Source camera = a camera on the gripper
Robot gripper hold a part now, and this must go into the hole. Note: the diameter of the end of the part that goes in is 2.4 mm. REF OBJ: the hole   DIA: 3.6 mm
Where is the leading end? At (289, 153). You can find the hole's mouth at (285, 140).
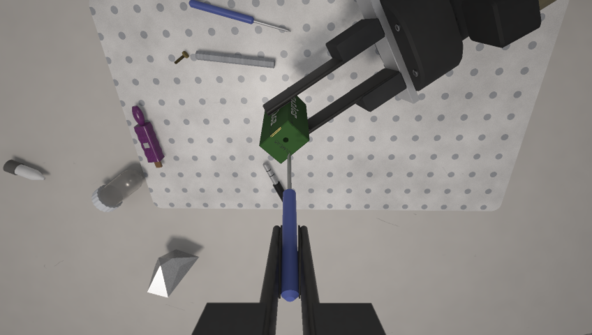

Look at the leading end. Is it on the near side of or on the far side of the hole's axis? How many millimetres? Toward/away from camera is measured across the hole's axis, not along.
far side, 0.2 mm
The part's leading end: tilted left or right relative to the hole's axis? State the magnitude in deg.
0 degrees
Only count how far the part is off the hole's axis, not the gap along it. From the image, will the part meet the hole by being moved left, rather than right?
Yes
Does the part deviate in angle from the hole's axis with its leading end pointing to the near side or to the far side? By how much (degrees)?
near side, 2 degrees
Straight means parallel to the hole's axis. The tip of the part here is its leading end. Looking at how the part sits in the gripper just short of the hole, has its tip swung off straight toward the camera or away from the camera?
Its tip has swung 2° toward the camera.
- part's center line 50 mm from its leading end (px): (289, 211)
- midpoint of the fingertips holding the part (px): (290, 250)
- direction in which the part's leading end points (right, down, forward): [-0.02, -0.60, 0.80]
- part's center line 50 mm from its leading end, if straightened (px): (288, 208)
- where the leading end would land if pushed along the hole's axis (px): (289, 140)
